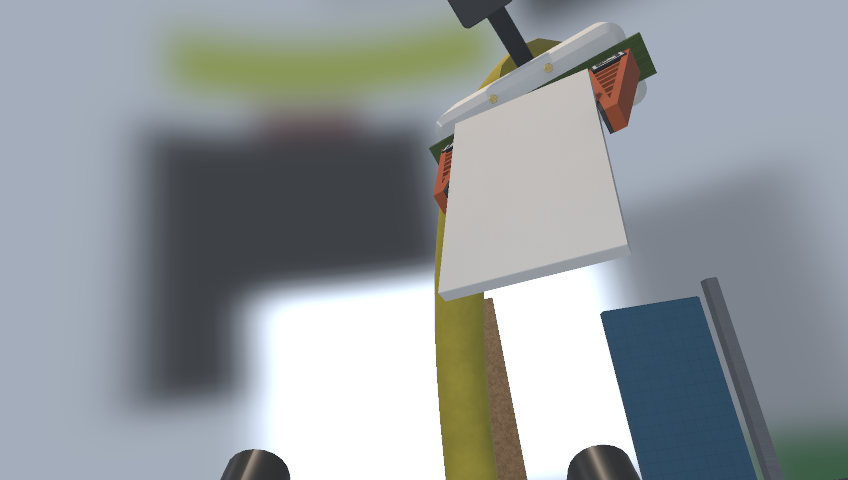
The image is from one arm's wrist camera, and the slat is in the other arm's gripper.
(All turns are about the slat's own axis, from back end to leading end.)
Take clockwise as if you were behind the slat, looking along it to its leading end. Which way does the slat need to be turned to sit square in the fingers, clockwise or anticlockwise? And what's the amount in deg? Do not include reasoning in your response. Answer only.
Clockwise, 3°

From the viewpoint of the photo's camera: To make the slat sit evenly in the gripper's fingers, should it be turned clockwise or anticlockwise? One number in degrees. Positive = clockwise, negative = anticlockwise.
-3
